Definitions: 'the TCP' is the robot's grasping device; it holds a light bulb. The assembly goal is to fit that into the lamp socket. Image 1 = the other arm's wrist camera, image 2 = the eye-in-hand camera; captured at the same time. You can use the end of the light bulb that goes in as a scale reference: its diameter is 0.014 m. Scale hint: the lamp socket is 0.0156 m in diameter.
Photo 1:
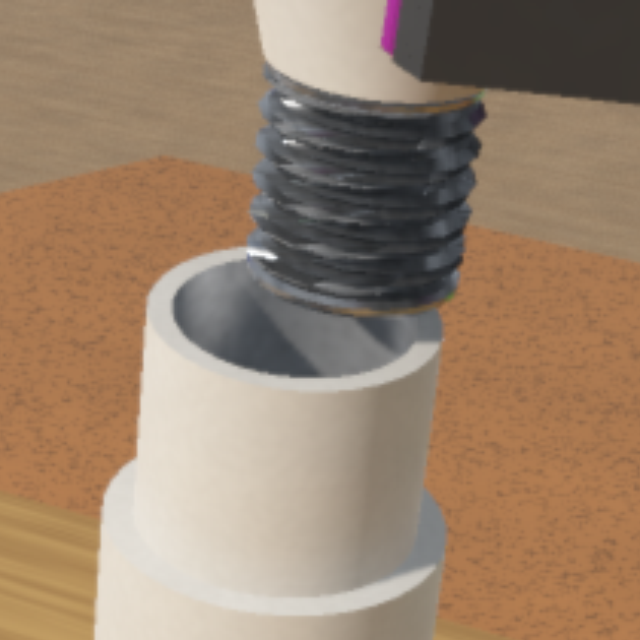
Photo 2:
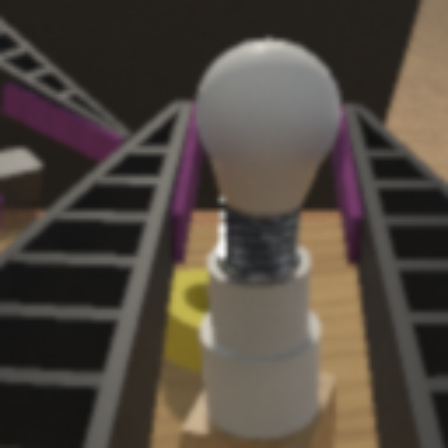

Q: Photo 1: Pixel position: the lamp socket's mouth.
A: [295, 315]
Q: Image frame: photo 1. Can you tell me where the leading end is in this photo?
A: [351, 277]
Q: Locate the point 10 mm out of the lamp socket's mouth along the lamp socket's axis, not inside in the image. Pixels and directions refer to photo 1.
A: [310, 170]
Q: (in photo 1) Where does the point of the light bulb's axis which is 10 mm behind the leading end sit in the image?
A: [370, 125]
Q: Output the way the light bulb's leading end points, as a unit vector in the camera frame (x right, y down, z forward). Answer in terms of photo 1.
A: [-0.10, 0.84, 0.53]
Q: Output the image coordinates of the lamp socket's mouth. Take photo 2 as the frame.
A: [258, 260]
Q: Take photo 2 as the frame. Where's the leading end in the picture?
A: [258, 261]
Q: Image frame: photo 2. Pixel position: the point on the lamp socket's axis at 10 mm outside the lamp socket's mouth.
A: [257, 211]
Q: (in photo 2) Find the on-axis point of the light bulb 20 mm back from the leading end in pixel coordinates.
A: [264, 161]
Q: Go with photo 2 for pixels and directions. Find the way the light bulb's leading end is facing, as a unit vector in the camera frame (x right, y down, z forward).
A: [-0.08, 0.91, 0.41]
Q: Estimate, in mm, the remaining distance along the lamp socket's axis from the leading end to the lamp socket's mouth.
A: 2.0 mm
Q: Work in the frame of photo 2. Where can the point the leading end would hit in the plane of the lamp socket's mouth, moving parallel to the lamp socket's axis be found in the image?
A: [258, 271]
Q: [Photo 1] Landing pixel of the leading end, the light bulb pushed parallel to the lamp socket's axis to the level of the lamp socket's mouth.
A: [348, 305]
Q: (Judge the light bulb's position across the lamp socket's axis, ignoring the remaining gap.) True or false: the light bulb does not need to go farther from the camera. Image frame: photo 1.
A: True
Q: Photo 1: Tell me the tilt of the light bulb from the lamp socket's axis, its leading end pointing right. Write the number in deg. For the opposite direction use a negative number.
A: -1
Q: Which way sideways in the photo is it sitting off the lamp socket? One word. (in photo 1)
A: right
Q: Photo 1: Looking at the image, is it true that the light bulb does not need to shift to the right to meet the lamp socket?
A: Yes
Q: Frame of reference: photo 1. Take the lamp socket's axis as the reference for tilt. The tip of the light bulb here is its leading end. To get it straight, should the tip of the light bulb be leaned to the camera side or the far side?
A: Lean it 5° to the far side.
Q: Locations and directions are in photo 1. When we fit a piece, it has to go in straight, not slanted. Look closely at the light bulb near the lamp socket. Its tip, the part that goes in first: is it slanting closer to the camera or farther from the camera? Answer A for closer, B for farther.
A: A
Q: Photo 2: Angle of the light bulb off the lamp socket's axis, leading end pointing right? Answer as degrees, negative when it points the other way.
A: -4
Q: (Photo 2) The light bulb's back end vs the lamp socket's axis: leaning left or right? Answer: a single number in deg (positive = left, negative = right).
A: -4
